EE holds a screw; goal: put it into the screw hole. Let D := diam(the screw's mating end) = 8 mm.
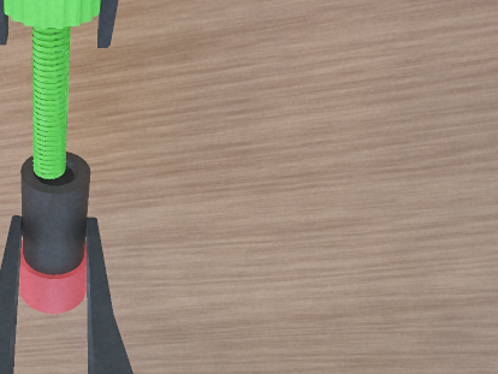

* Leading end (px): (49, 169)
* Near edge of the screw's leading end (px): (49, 179)
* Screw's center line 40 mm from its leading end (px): (51, 9)
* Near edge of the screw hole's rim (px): (55, 182)
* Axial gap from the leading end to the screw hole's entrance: 3 mm
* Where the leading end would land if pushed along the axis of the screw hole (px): (49, 177)
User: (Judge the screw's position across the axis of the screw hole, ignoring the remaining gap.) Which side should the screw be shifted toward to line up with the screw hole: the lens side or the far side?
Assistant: the far side
